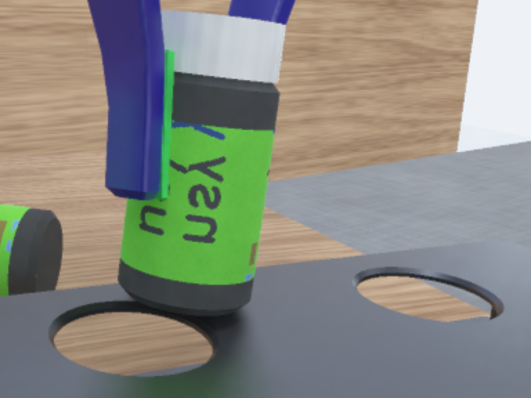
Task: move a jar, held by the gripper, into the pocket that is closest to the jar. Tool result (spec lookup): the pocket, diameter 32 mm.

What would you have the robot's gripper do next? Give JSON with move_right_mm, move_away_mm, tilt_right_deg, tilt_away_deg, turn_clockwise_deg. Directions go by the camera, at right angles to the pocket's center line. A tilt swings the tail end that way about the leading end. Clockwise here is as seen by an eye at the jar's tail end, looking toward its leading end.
{"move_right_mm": -9.7, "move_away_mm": -18.0, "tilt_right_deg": -3, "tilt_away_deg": -5, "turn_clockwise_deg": 0}
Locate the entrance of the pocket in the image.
(133, 334)
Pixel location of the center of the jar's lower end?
(182, 295)
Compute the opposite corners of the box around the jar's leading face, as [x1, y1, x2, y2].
[125, 277, 240, 315]
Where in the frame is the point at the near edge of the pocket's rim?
(128, 372)
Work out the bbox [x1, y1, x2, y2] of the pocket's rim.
[54, 302, 212, 373]
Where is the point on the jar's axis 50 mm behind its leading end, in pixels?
(212, 70)
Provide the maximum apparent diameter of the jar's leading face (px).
116 px
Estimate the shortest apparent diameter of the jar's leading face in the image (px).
34 px
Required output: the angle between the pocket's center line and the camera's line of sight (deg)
65°
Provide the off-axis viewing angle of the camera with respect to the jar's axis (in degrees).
73°
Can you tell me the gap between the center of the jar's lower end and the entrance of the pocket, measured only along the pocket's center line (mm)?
2 mm
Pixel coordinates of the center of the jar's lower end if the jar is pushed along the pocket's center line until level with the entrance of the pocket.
(182, 303)
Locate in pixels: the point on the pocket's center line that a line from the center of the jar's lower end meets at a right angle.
(134, 325)
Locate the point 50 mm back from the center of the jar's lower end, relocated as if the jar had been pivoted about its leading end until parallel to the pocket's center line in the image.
(199, 70)
